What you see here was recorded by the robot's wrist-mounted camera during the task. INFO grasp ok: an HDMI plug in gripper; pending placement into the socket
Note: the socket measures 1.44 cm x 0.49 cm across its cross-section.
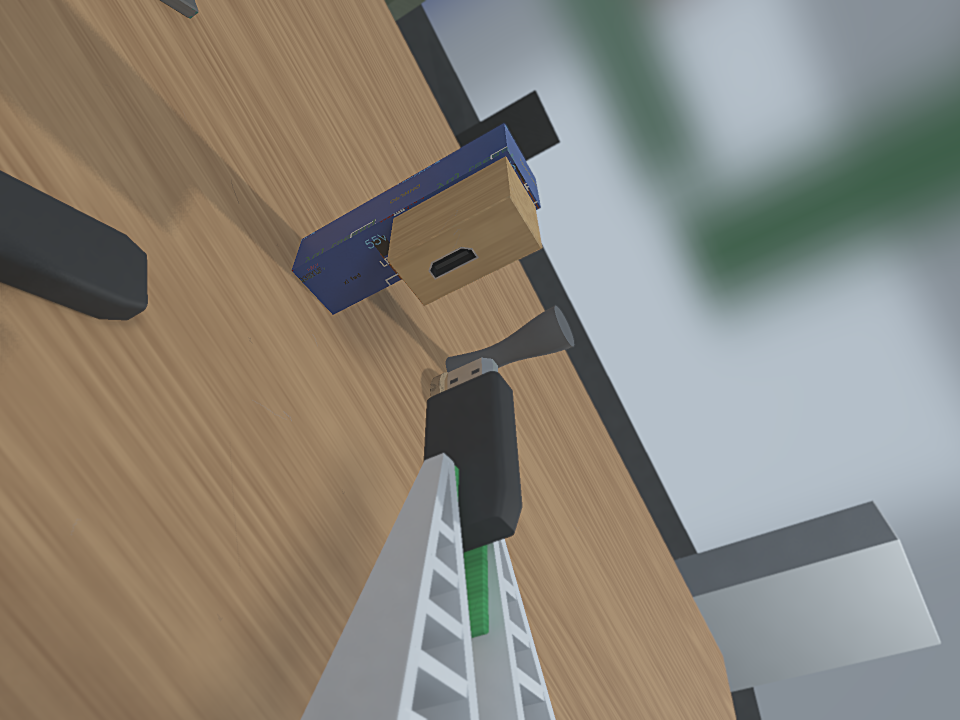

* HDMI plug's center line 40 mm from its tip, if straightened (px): (471, 501)
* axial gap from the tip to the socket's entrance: 44 mm
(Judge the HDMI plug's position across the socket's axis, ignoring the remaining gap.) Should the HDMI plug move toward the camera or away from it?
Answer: toward
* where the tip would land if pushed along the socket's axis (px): (467, 270)
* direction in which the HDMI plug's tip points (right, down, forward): [-0.02, -0.67, 0.74]
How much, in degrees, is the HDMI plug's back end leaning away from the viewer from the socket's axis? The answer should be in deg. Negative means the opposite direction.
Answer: 0.0
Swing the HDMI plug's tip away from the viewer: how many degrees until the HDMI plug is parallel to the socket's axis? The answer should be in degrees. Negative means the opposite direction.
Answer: 0.0
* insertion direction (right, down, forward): [-0.02, -0.67, 0.74]
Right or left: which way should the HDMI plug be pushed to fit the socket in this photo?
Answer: It should be pushed to the left.
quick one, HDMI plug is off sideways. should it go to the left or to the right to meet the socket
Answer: to the left
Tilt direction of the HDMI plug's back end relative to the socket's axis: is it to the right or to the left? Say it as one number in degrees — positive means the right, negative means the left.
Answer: 0.0
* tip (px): (469, 370)
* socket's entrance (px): (451, 261)
